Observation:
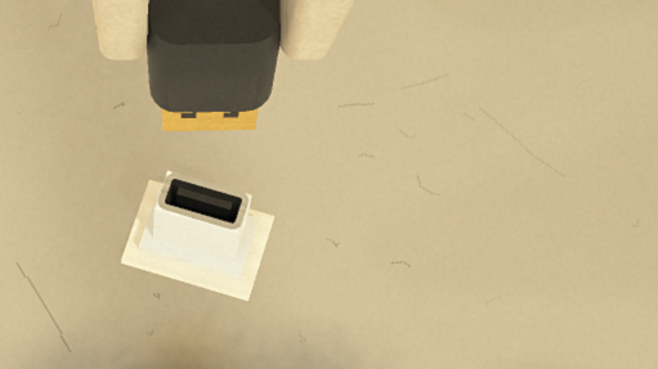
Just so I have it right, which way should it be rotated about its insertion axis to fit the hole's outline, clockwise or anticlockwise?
Clockwise
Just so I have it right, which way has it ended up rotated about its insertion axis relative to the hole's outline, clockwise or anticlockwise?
Anticlockwise
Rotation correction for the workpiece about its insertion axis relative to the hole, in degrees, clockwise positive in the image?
+18
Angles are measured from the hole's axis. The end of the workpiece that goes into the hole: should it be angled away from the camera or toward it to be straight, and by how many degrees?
Toward the camera, 8°
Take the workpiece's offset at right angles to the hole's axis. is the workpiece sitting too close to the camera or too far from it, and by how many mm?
too close to the camera, 11.4 mm
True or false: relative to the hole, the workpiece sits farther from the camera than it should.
False
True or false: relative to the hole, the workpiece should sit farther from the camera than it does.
True
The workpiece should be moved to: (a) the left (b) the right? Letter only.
b
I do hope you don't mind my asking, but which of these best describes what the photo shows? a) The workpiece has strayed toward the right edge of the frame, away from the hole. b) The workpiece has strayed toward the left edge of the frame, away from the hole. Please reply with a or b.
b
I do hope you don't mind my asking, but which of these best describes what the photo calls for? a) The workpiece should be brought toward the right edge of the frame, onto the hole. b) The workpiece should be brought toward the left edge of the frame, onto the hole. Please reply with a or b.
a
